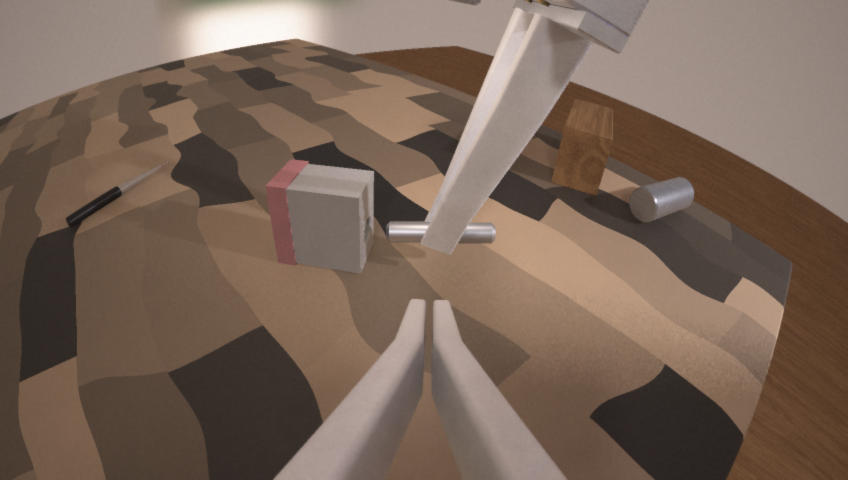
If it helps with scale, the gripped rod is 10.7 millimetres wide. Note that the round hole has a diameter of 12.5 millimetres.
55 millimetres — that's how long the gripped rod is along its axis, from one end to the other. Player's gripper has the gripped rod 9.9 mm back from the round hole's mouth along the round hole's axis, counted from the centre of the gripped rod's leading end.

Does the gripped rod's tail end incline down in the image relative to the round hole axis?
No
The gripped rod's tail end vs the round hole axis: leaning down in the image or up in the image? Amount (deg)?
7° up
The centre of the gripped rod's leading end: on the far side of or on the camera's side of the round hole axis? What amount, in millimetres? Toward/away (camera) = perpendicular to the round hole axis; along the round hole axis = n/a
Unclear from this view: probably between 2 mm to the camera's side and 9 mm to the far side. I'd look again from closer, or from another side.
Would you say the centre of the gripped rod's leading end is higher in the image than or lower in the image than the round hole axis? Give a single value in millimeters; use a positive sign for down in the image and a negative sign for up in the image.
0
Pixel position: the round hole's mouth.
(367, 229)
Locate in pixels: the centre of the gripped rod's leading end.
(387, 231)
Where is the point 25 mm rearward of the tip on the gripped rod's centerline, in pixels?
(436, 232)
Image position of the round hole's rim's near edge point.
(365, 229)
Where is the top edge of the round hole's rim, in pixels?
(369, 217)
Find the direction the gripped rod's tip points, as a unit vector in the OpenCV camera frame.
[-1.00, -0.01, 0.06]
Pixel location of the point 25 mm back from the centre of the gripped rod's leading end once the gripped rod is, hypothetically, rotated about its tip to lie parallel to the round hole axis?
(435, 238)
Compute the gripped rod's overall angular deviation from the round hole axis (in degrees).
7
